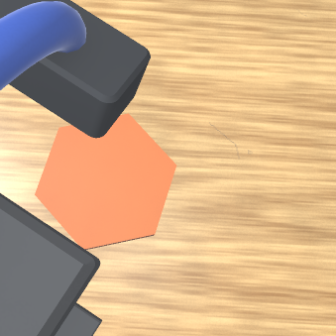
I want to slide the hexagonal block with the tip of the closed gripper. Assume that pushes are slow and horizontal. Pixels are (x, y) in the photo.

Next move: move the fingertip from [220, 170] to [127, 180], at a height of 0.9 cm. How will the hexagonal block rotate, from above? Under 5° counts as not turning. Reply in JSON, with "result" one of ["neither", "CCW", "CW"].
{"result": "neither"}
